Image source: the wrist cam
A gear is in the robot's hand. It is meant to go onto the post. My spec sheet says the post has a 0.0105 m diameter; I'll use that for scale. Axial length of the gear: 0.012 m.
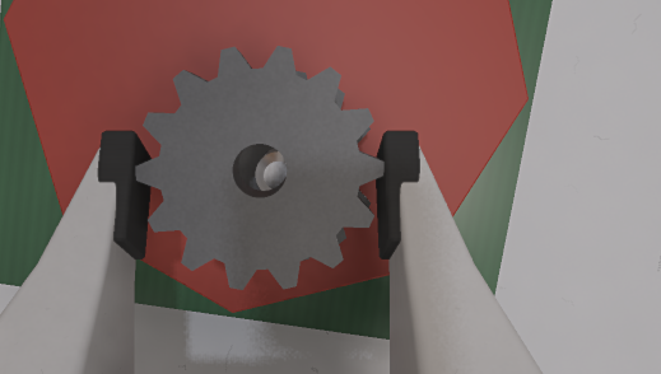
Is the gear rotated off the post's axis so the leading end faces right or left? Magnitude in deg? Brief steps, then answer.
Leading end at (263, 166)
10 mm back along its center line: (260, 170)
If it were straight, that would be at (260, 170)
The difference has a component of 0.0 px right
At about 4.99 px/mm, that's 0.0 / 4.99 = 0.0 mm
Its back end leans asin(0.0 / 10) = 0° that way
So: 0°
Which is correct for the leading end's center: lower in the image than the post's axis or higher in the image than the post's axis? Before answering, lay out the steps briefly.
Leading end at (263, 166), post at (278, 175)
Gap along the axis ≈ 2.9 mm
Pushed straight on, it lands at (264, 164)
Its miss has a component of 11.0 px toward the top of the picture
Scale that way ≈ 4.49 px/mm
Offset = 11.0 / 4.49 = 2.4 mm
So: Higher
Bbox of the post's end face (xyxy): [263, 161, 292, 190]
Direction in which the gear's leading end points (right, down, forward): [0.00, -0.13, 0.99]
